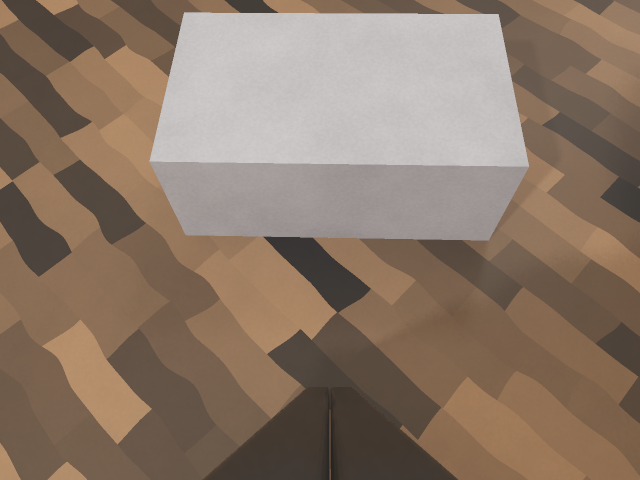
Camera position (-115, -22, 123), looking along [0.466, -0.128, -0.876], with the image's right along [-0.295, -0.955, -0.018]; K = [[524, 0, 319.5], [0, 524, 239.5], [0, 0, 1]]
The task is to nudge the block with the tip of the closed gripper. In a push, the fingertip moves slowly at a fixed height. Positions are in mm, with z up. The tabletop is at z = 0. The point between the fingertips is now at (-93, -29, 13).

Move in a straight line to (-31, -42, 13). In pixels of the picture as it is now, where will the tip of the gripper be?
(304, 156)

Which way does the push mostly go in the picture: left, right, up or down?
up

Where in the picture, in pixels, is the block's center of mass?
(337, 127)

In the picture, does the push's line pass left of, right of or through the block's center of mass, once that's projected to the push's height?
Left of it

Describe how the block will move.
It slides, and turns clockwise by about 10° (seen from above).
